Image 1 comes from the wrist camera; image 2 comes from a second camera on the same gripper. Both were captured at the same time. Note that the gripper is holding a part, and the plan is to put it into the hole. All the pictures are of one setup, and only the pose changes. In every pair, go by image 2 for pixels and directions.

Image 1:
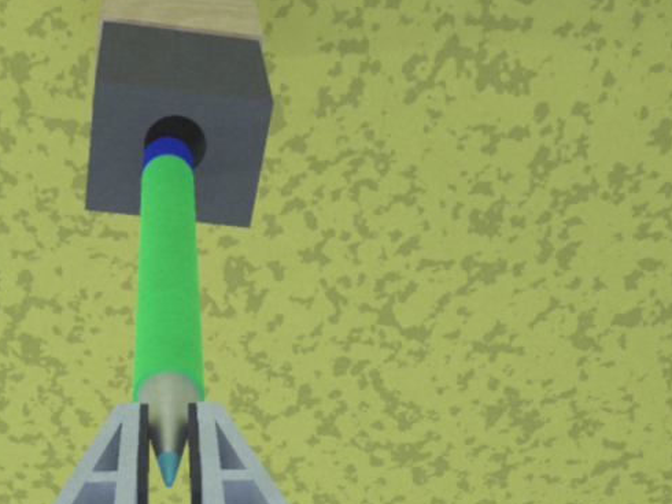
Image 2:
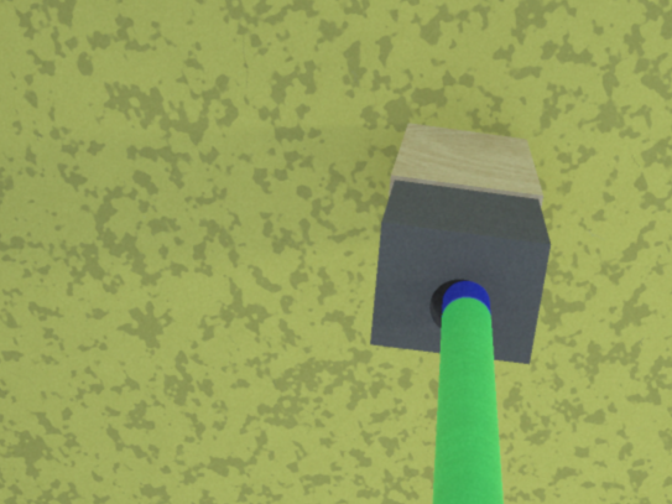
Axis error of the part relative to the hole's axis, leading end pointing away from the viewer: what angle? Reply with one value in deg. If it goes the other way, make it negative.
-1.6

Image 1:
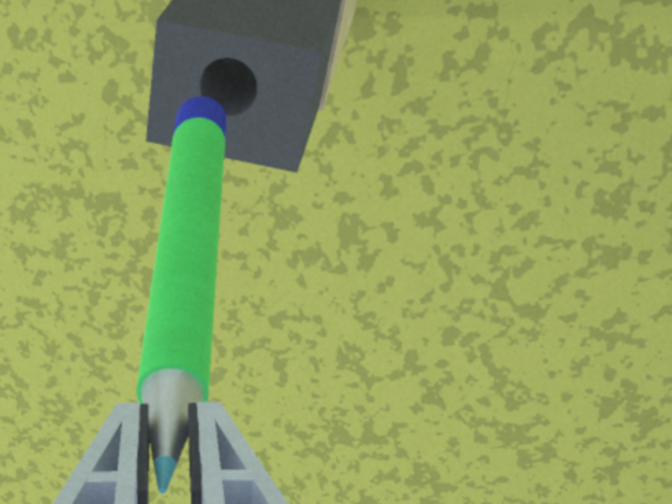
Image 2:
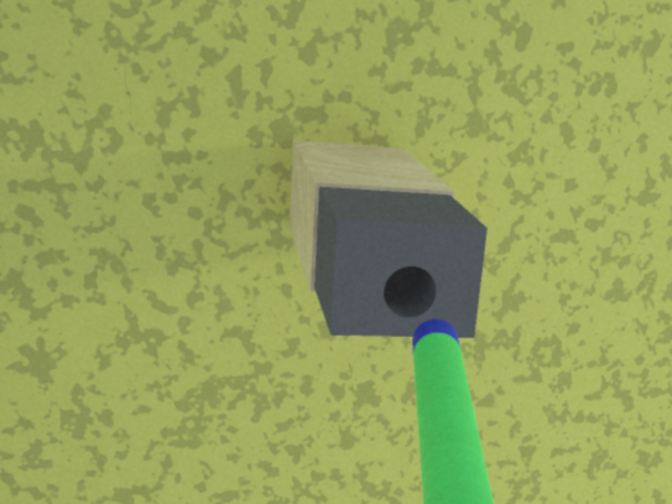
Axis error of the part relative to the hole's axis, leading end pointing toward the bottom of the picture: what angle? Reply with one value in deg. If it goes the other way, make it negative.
1.9

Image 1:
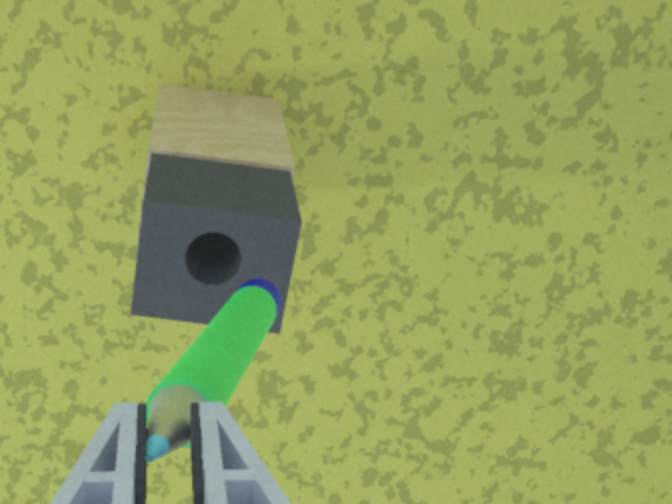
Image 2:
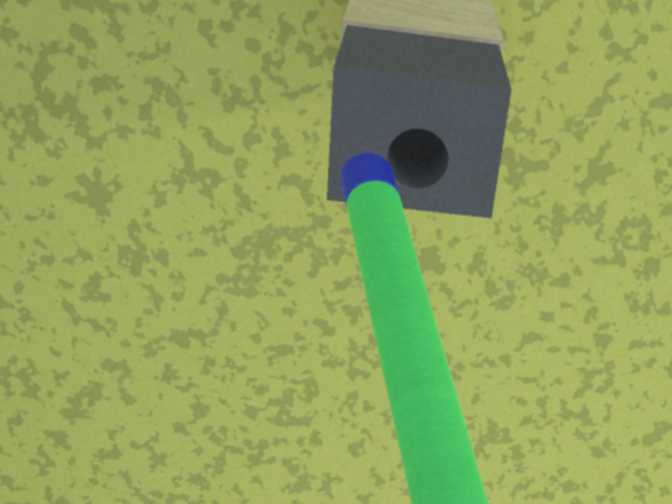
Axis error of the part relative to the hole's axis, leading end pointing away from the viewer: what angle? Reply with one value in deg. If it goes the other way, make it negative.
-11.6
